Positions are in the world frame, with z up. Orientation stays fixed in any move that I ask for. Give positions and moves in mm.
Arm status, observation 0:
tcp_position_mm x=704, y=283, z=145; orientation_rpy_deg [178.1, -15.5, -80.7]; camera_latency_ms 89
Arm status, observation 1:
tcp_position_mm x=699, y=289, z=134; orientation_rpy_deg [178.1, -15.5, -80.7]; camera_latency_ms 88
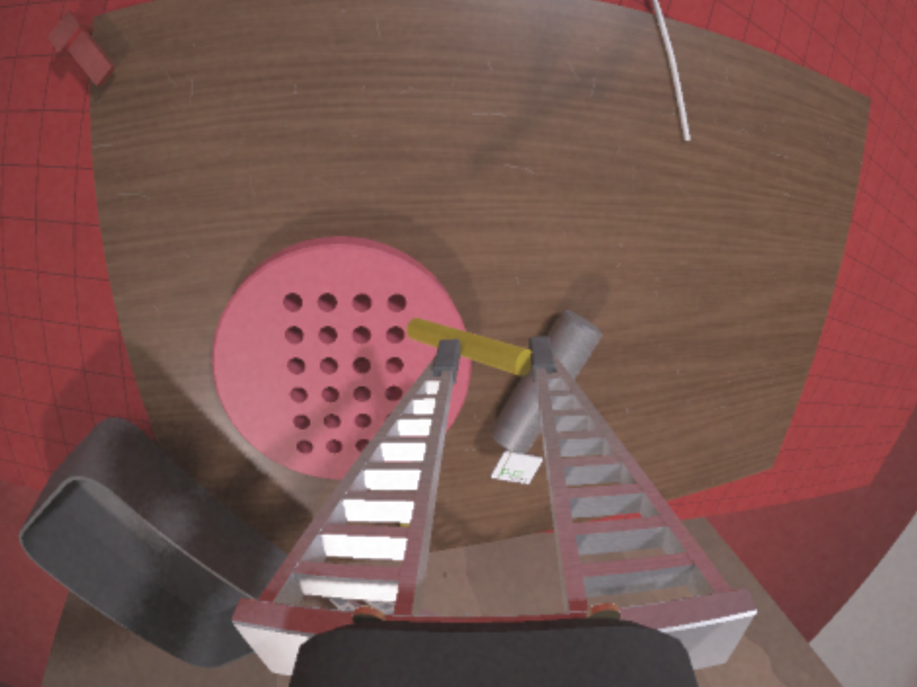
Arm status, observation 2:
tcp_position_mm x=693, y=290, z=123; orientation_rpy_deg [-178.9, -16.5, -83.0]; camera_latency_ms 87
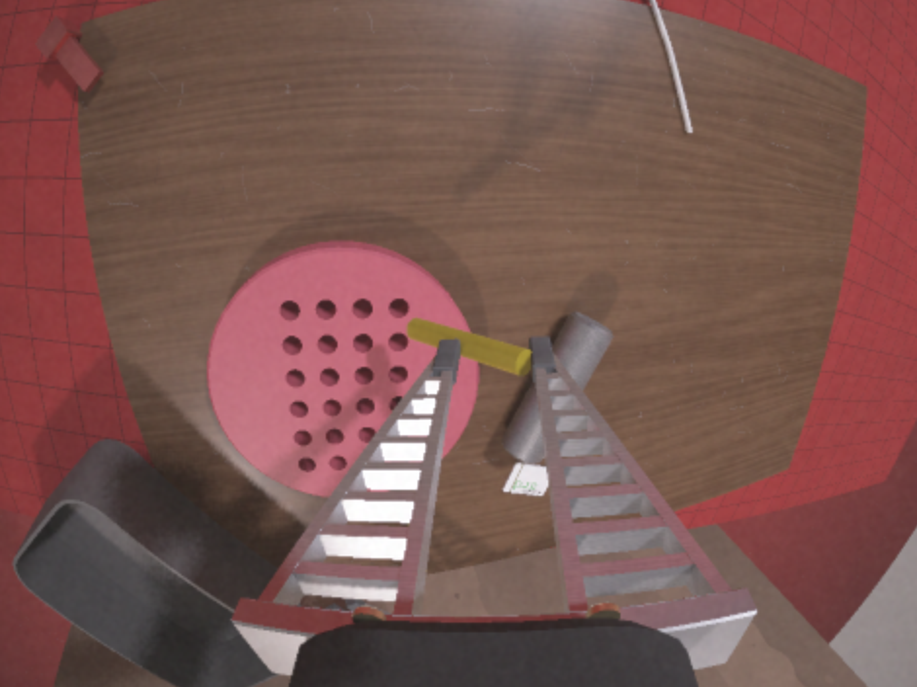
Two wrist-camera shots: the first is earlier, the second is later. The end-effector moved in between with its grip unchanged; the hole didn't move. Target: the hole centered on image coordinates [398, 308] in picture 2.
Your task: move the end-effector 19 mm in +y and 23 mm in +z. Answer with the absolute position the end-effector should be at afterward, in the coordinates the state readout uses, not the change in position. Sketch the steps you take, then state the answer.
Now at x=693, y=290, z=123
Move by x=0, y=19, z=23
x: 693 + 0 = 693
y: 290 + 19 = 309
z: 123 + 23 = 146
Final answer: x=693, y=309, z=146
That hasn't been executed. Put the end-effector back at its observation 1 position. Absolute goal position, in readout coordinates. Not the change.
x=699, y=289, z=134
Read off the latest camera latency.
87 ms
